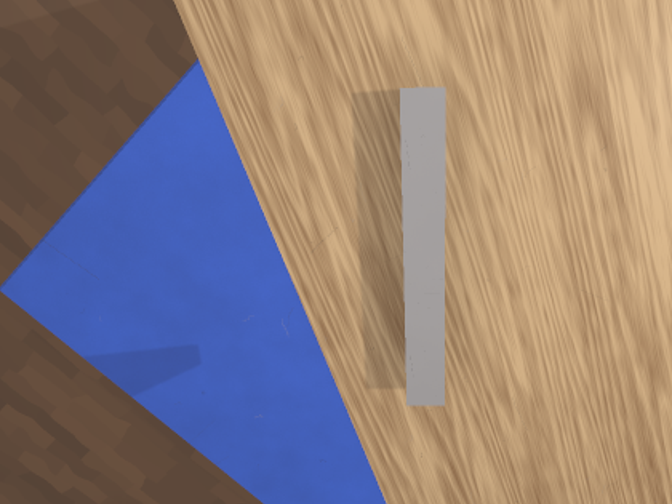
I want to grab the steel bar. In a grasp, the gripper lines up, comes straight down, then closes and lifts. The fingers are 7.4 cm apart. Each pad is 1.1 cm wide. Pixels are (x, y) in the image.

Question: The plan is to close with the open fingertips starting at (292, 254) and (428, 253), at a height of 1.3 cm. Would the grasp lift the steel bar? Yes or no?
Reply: No
